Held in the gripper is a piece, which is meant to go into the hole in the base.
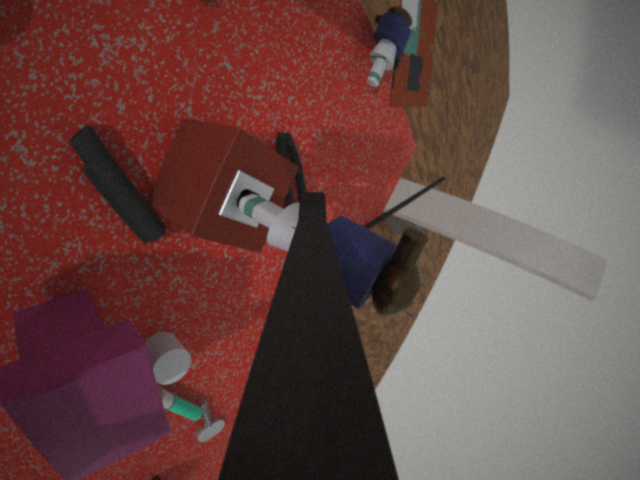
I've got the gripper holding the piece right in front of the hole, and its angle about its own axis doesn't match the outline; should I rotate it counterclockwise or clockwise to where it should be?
Rotate it 28° clockwise.
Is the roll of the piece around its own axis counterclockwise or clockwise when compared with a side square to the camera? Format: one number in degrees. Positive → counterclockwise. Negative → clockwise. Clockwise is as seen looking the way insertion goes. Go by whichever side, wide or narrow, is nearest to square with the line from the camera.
32
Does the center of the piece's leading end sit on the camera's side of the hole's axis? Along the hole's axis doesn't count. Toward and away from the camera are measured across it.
Yes
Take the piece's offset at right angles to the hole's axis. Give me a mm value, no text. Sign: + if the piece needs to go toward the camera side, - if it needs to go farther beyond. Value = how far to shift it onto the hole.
-2
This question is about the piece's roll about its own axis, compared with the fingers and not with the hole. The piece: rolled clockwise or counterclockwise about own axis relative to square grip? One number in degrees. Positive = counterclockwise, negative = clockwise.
-12
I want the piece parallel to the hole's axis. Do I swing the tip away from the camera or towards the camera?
Away
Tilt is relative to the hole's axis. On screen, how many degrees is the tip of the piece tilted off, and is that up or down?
4°, up
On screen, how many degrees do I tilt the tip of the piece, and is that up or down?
4°, down
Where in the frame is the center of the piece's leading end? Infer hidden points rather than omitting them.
[246, 201]
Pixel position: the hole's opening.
[248, 200]
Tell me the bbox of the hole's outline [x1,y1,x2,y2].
[237, 189, 259, 211]
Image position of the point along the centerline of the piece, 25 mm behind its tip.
[305, 234]
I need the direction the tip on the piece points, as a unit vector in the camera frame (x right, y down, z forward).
[-0.82, -0.46, 0.32]
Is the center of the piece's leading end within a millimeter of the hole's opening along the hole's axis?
Yes
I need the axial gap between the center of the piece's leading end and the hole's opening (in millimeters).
1
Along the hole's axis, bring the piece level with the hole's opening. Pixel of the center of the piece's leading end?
[244, 200]
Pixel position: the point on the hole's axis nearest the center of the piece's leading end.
[250, 201]
